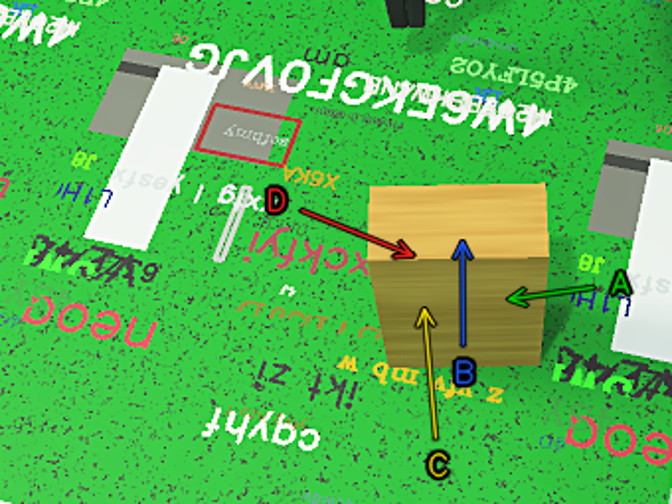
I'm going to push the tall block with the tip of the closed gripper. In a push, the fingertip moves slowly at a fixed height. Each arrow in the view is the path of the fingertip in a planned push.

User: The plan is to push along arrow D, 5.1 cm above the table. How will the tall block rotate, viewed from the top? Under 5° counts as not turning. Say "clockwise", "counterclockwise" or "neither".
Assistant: neither
